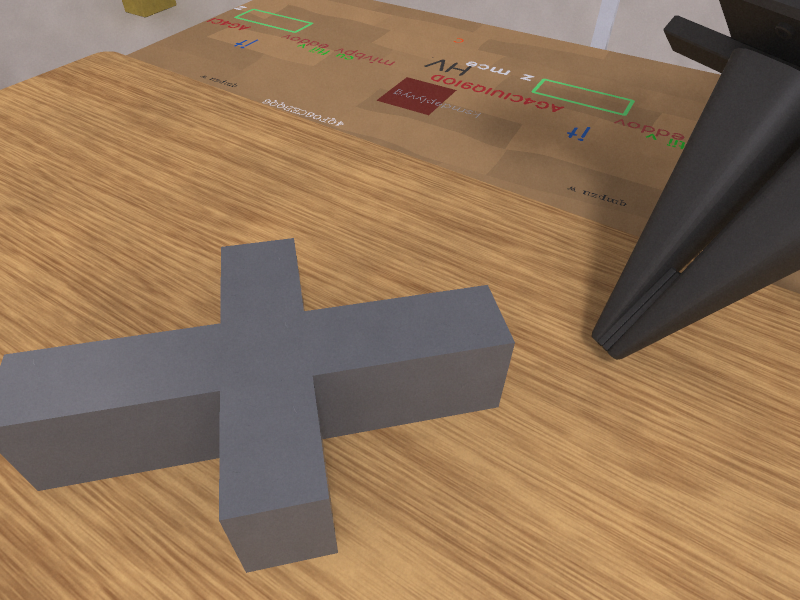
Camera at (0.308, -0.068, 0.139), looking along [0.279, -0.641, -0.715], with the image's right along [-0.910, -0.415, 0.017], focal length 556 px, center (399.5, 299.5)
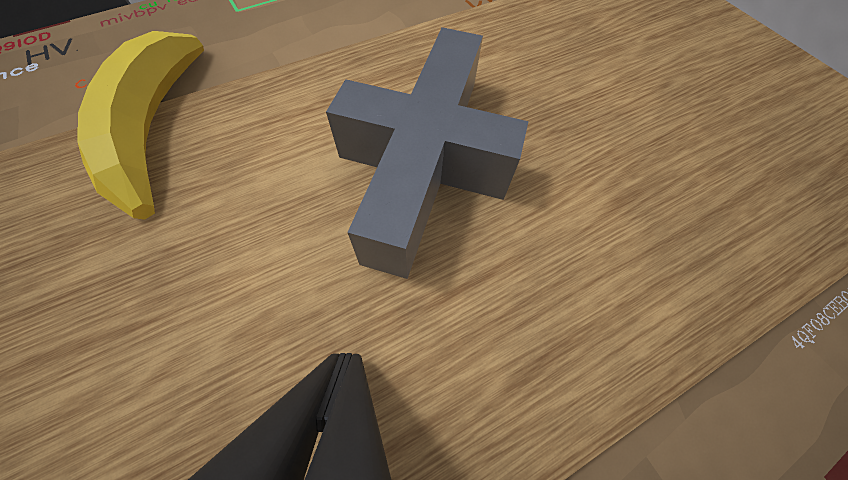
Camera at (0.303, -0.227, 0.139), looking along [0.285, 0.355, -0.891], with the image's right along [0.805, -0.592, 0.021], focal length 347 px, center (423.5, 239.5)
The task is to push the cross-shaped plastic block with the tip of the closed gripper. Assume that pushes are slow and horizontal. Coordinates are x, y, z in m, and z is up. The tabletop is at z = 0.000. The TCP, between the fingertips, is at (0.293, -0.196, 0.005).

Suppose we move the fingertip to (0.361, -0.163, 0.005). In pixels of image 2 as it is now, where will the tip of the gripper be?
(437, 205)

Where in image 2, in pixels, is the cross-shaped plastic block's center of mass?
(426, 140)

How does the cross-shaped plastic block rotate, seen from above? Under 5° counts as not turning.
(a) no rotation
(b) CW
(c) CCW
c
